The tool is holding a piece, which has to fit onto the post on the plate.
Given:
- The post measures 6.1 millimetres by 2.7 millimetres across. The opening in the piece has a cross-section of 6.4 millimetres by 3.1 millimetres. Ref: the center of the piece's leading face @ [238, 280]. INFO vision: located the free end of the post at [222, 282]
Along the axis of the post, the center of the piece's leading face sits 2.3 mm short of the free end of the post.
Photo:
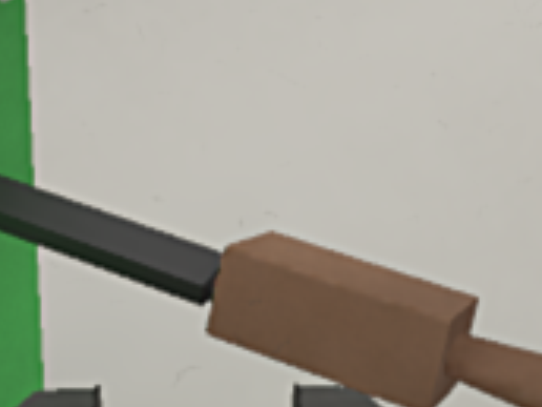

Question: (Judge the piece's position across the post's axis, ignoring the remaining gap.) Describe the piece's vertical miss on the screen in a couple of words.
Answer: Too far up
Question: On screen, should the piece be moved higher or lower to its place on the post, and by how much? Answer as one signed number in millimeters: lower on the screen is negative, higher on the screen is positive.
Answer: -0.8 mm
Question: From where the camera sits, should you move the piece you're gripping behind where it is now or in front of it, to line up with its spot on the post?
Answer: Behind
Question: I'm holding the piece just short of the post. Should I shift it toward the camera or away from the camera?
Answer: I should shift it away from the camera.
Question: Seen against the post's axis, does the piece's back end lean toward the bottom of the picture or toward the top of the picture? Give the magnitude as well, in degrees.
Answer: Up, 0.6°
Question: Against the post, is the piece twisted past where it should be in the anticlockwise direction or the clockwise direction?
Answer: clockwise
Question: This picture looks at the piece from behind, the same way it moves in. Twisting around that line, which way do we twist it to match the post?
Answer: Counterclockwise.
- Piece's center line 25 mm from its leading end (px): [482, 364]
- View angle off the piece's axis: 70.5°
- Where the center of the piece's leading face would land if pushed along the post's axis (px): [218, 272]
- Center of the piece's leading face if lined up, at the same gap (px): [241, 289]
